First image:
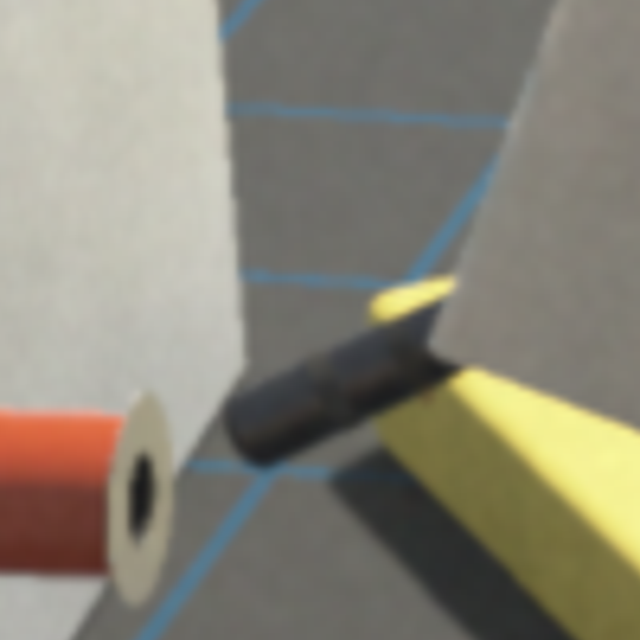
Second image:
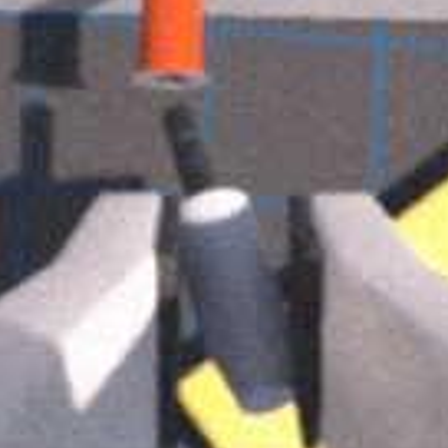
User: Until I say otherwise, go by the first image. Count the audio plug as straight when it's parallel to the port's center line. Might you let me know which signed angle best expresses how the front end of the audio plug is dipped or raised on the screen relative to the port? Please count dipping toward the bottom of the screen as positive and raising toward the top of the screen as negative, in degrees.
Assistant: +28.0°
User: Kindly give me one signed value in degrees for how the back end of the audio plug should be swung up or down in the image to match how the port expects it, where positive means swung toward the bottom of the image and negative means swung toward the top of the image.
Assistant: +28.0°
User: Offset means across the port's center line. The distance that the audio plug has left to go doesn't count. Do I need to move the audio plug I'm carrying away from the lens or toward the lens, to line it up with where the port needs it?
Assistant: I need to move it away from the lens.
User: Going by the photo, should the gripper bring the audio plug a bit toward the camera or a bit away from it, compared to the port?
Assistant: A bit away from the camera, 0.9 mm.
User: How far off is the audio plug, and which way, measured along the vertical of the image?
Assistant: 2.6 mm toward the top
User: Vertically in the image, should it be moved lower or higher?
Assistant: Lower
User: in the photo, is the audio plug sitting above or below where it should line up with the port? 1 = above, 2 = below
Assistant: 1
